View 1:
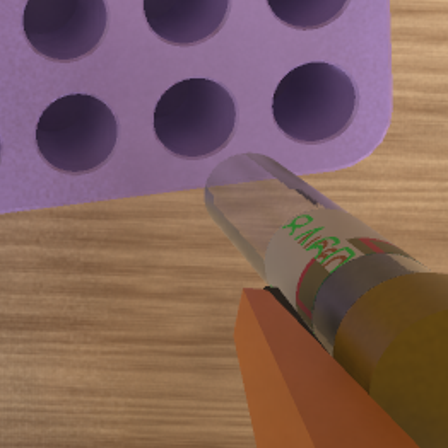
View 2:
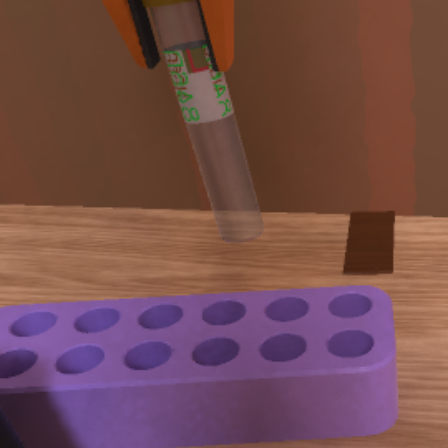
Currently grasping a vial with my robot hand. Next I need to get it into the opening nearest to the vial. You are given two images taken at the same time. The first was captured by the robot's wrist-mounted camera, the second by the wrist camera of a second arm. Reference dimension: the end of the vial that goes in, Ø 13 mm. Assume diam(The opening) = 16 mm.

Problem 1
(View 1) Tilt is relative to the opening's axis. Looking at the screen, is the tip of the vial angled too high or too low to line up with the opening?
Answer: Too low
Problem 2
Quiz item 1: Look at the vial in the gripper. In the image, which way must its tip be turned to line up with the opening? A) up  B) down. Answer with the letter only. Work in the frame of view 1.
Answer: A
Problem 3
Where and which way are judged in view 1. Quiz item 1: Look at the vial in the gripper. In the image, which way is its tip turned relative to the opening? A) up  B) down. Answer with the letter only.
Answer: B
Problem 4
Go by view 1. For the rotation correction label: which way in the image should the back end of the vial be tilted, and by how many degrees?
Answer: Right, 6.0°
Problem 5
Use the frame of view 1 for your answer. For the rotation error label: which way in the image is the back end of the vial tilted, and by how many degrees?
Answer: Left, 6.0°
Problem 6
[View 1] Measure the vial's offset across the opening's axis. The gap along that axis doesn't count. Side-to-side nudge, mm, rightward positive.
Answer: 5 mm
